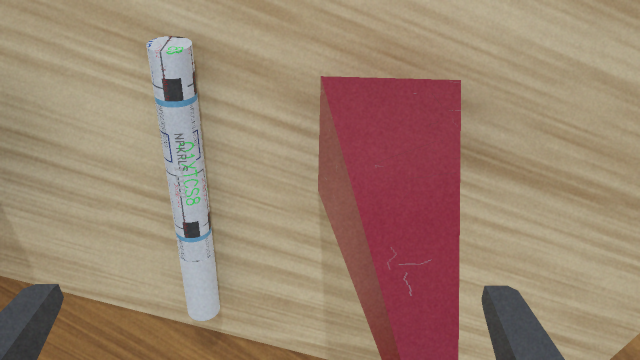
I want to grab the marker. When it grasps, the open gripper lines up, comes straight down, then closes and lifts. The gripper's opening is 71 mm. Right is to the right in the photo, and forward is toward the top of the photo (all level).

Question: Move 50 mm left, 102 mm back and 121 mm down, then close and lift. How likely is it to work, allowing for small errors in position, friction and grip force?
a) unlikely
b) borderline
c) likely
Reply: c

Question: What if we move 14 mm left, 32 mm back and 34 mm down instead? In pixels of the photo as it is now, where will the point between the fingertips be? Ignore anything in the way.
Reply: [236, 278]

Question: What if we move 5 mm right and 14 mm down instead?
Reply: [305, 236]

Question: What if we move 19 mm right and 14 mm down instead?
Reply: [378, 236]

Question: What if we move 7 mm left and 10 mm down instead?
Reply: [237, 251]
